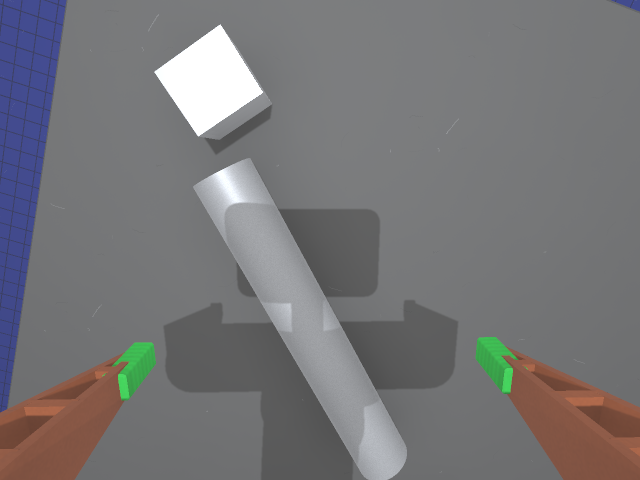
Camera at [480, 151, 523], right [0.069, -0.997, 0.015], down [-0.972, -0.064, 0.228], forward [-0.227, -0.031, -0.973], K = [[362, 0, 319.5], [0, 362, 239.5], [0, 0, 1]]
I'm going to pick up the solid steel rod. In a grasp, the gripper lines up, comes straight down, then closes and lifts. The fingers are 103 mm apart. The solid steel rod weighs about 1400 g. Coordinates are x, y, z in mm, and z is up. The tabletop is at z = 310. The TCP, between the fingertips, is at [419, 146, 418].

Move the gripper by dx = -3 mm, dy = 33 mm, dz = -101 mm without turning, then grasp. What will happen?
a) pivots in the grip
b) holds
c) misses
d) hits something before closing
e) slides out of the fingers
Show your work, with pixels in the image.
Open fingertips: [172, 263] and [346, 261]
Their height above the table: 7 mm
Way in: clear.
The fingers overlap it by 27 mm from their tips.
Width at the pads: 40 mm
Once gripped, the pads press on it about 25° from head-on.
Weight: about 1400 g
Center of mass: [310, 329], 43 mm horizontally from the middle of where it's gripped
That's more twist than the pads can resist.
Answer: a

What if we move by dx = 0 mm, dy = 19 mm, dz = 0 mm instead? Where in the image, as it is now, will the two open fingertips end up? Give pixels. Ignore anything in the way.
[94, 349] and [416, 344]
